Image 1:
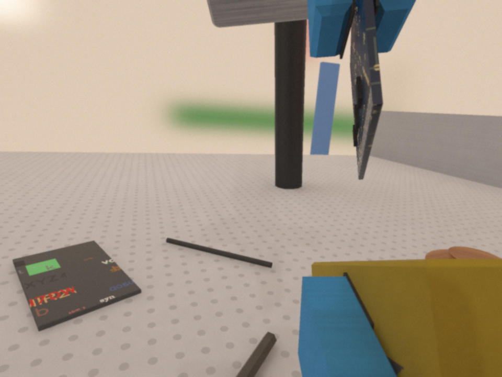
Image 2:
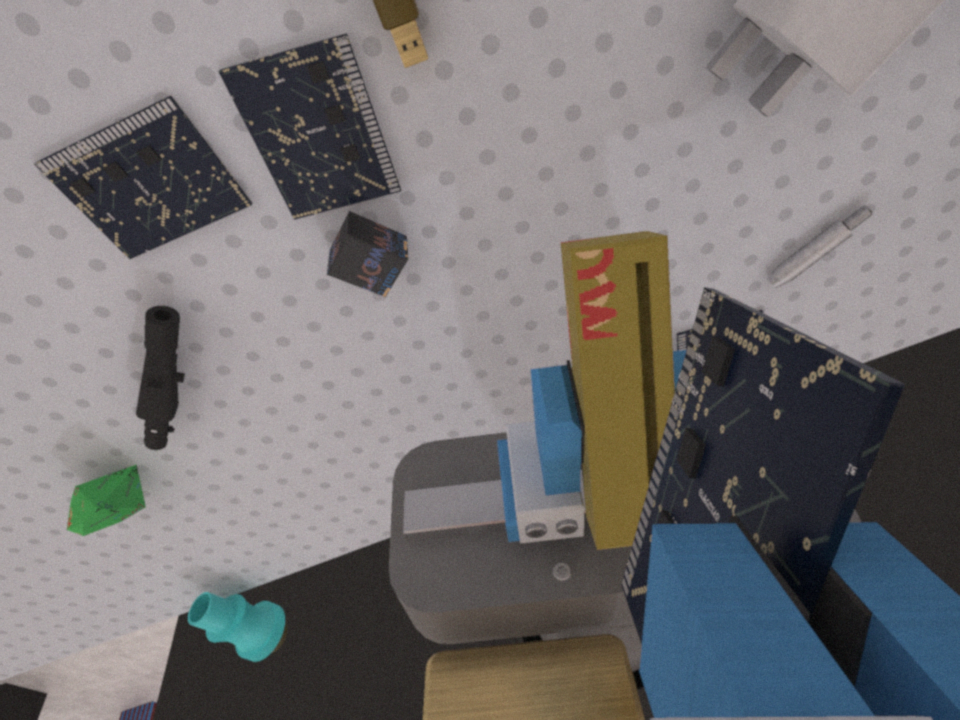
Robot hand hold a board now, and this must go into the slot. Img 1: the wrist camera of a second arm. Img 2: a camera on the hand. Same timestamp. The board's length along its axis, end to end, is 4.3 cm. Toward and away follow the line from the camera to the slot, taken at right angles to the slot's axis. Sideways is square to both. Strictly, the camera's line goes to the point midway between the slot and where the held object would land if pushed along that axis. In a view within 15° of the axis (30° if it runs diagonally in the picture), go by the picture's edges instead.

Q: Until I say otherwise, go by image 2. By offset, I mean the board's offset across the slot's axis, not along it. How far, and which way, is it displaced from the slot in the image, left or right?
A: 4.7 mm left
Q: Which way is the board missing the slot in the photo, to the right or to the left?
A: It's missing it to the left.
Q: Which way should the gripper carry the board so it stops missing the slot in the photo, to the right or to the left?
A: It should carry it to the right.
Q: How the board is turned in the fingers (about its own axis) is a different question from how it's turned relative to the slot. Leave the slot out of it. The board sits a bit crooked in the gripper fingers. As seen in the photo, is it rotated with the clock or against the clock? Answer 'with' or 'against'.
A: with
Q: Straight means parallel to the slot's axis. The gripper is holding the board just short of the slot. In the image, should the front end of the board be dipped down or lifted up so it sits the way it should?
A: down
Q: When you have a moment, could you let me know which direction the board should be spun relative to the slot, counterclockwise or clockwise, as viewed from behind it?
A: Counterclockwise
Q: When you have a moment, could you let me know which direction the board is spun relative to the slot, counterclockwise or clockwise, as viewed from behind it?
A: Clockwise
